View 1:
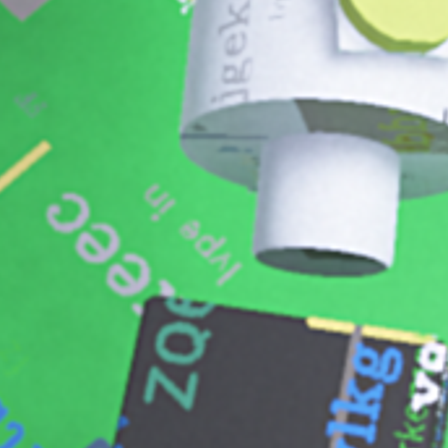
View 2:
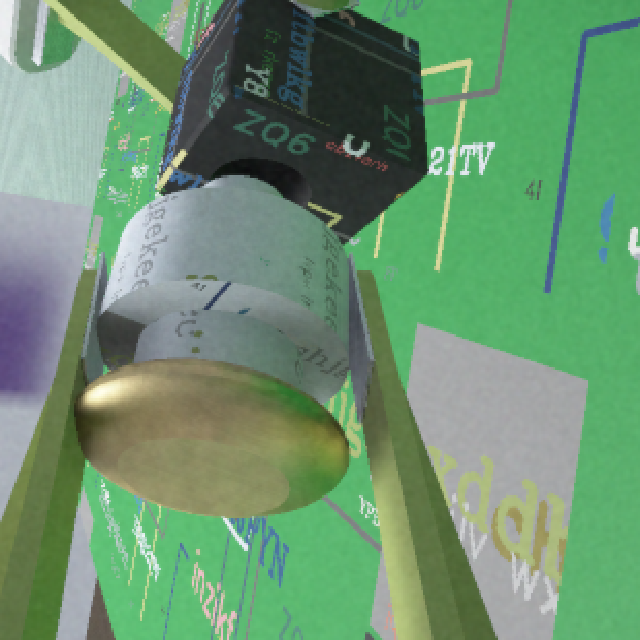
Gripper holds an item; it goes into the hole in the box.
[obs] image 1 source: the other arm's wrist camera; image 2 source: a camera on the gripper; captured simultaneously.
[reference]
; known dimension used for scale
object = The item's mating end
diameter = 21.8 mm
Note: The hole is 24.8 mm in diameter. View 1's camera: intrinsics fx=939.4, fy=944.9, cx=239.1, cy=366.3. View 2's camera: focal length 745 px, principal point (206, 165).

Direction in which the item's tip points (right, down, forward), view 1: [-0.10, 0.99, -0.10]
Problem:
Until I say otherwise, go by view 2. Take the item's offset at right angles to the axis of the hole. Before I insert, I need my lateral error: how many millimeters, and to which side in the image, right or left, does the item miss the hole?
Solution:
3.7 mm, left
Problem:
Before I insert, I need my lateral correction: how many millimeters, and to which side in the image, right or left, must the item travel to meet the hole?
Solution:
3.7 mm, right
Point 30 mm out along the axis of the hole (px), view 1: (383, 169)
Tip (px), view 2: (240, 208)
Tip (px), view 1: (320, 263)
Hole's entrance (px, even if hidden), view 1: (349, 349)
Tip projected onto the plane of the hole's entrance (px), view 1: (306, 335)
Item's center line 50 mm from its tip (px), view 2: (211, 415)
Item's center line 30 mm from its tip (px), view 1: (337, 76)
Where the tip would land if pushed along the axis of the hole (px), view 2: (245, 169)
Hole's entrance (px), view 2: (258, 191)
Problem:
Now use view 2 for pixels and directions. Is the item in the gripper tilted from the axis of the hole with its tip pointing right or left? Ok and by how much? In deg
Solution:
0°
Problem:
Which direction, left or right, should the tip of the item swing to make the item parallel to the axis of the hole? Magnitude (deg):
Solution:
0°
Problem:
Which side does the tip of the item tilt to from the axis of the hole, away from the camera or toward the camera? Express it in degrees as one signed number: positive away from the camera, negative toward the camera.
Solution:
6
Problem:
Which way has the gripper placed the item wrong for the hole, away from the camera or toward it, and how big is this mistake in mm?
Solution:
Toward the camera, 8.0 mm.
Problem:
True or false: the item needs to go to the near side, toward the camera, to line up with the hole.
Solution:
False
